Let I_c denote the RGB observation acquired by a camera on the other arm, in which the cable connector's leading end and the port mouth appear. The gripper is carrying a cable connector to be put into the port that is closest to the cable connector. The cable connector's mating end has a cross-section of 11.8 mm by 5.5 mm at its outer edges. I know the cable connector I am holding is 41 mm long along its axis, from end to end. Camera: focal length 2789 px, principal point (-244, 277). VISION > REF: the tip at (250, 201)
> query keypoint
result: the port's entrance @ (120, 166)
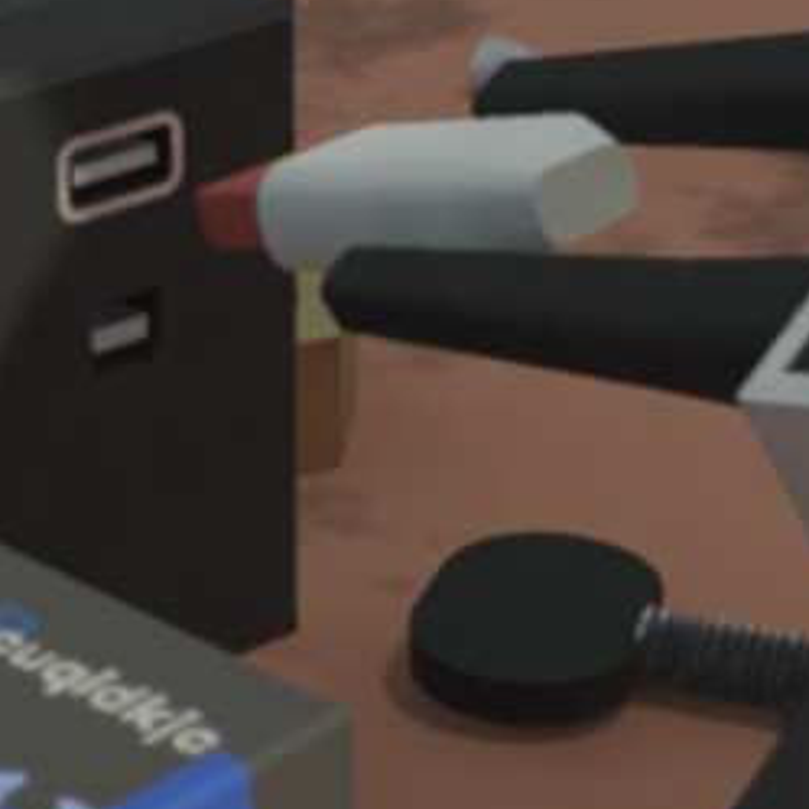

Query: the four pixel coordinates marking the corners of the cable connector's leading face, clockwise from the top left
(192, 191), (293, 152), (307, 209), (208, 250)
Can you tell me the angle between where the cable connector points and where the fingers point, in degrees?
7°
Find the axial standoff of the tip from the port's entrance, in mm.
11.7 mm
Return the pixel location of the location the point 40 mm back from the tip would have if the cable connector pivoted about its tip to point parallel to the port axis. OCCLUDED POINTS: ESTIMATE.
(592, 334)
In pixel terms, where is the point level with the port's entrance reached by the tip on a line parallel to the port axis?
(167, 168)
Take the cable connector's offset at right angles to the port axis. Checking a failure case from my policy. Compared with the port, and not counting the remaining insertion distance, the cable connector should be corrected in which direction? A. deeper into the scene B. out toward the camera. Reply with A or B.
B
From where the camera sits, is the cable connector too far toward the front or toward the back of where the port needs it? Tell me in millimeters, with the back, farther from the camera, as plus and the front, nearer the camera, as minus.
+5.5 mm
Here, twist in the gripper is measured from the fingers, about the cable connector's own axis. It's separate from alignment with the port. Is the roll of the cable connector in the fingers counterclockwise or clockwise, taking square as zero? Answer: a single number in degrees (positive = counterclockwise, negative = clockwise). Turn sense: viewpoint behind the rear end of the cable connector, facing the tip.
-23
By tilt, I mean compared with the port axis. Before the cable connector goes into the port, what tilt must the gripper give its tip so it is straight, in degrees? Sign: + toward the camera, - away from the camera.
+10°
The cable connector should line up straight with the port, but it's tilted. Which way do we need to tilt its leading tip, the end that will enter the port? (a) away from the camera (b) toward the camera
b
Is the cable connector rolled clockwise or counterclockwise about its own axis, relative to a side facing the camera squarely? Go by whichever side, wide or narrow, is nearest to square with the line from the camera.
Counterclockwise
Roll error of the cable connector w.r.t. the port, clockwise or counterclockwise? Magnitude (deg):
Counterclockwise, 4°
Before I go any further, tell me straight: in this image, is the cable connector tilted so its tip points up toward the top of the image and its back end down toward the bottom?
No
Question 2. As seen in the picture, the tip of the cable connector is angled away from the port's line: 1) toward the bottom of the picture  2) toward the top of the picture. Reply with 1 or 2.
1
